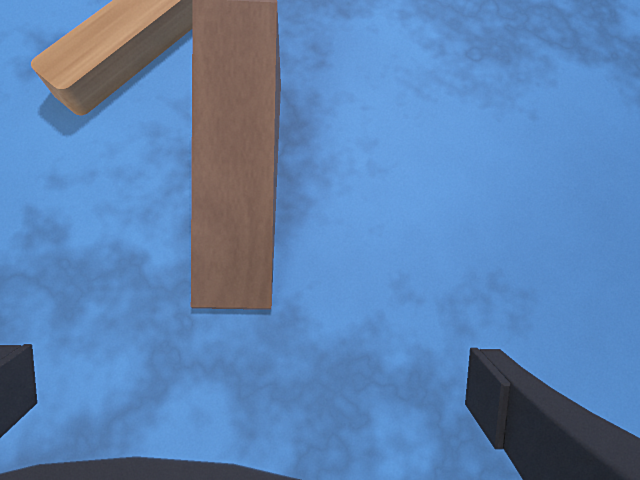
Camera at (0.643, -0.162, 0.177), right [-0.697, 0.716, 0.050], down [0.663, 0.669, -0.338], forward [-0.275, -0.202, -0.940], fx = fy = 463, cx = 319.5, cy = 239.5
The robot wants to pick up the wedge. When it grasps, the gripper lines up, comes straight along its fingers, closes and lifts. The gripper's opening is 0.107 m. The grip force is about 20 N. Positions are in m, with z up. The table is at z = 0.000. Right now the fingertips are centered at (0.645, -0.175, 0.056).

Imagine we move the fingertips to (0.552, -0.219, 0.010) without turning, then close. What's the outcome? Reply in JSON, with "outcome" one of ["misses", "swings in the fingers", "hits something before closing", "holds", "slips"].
{"outcome": "hits something before closing"}

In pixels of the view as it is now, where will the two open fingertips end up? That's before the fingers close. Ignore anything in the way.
(225, 134) and (480, 142)

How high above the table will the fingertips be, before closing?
0.010 m

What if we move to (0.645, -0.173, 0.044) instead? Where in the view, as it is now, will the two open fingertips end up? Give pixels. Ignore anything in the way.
(63, 380) and (455, 382)

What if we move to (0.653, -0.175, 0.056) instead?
(6, 398) and (446, 399)

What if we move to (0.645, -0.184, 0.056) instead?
(13, 345) and (437, 348)

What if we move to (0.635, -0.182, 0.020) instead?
(105, 341) and (429, 343)
